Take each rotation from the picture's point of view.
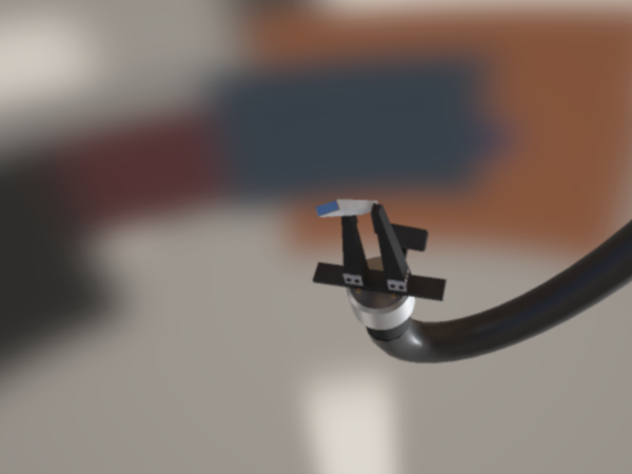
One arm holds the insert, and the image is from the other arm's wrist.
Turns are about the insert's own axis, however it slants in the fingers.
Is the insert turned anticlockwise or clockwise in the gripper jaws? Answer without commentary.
Anticlockwise
